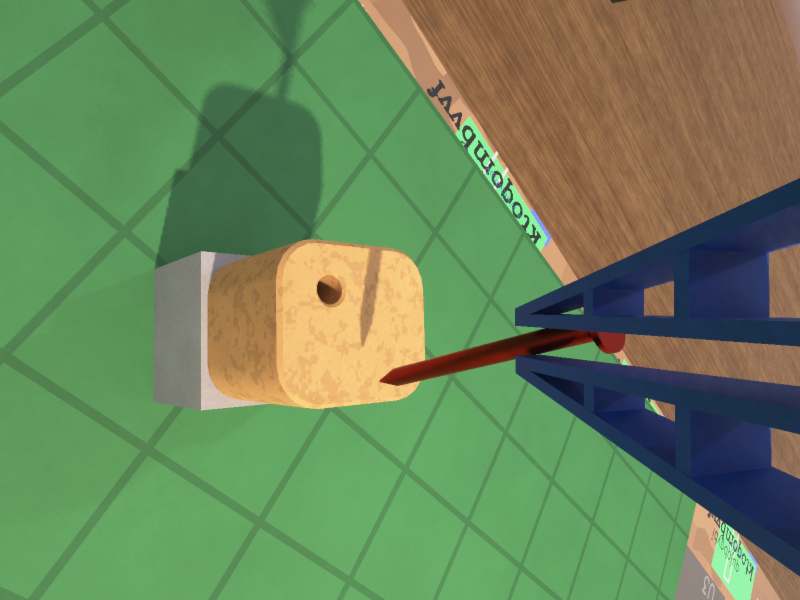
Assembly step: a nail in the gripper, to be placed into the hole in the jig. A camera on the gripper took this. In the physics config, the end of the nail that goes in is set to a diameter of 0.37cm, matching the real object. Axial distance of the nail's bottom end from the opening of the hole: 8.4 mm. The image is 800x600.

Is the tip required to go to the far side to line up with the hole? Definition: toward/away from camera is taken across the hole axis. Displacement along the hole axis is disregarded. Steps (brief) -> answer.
Tip at x=380, y=381, hole at x=331, y=289
Gap along the axis ≈ 8.4 mm
Pushed straight in, it lands at x=356, y=379
Its miss has a component of 20.6 px to the far side
Scale that way ≈ 3.78 px/mm
Offset = 20.6 / 3.78 = 5.4 mm
Final answer: No
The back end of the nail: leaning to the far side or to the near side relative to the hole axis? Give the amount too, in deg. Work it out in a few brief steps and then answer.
If it were straight, the nail would be seen about 38° from end-on
It's seen about 39° from end-on
Its back end leans 39 - 38 = 1° to the far side, so its tip points to the near side
Final answer: Far side, 1 degree
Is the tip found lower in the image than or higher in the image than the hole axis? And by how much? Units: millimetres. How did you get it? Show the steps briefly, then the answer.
Tip at x=380, y=381, hole at x=331, y=289
Gap along the axis ≈ 8.4 mm
Pushed straight in, it lands at x=356, y=379
Its miss has a component of 91.9 px toward the bottom of the picture
Scale that way ≈ 4.58 px/mm
Offset = 91.9 / 4.58 = 20.1 mm
Final answer: Lower, 20.1 mm
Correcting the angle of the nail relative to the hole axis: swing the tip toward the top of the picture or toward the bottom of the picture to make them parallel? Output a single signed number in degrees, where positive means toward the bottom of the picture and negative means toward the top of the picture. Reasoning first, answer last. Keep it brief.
Tip at x=380, y=381
30 mm back along its center line: x=487, y=354
If it were straight, that would be at x=490, y=386
The difference has a component of 31.3 px toward the top of the picture
At about 5.92 px/mm, that's 31.3 / 5.92 = 5.3 mm
Its back end leans asin(5.3 / 30) = 10° that way, so its tip points toward the bottom of the picture
Final answer: -10
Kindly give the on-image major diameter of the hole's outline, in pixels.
30 px
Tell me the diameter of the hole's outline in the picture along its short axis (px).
25 px
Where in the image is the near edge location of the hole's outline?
x=318, y=289
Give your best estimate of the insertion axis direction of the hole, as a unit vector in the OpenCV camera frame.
[-0.65, 0.08, 0.76]
